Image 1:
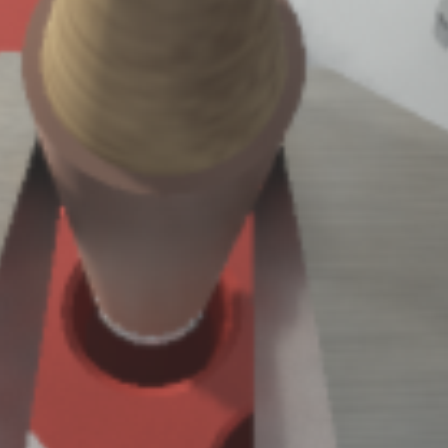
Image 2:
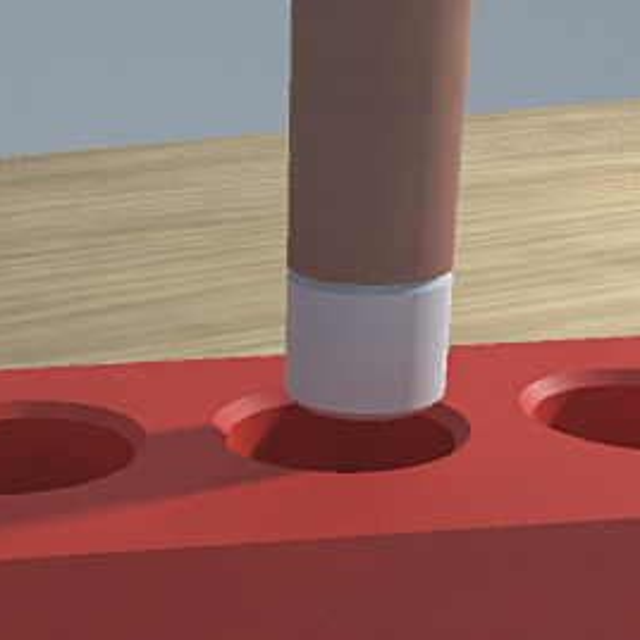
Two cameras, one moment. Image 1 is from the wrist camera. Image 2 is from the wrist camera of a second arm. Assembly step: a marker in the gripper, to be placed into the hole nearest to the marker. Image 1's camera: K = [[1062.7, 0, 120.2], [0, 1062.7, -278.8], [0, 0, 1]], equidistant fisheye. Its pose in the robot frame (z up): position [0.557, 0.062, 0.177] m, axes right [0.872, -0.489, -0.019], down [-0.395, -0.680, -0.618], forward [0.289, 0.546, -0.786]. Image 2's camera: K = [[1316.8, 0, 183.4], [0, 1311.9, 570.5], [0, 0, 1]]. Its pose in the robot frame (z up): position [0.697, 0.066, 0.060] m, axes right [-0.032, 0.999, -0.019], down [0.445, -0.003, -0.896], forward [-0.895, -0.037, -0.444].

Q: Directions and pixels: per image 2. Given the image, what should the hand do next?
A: It's lined up and straight, so push it straight in.
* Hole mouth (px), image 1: x=151, y=310
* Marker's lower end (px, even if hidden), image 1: x=151, y=291
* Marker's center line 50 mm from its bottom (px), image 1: x=155, y=230
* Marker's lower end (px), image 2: x=363, y=396
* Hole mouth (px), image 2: x=340, y=424
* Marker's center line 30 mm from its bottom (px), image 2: x=377, y=87
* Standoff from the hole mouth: 3 mm
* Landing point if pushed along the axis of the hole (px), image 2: x=362, y=428
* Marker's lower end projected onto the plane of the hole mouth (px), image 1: x=151, y=294
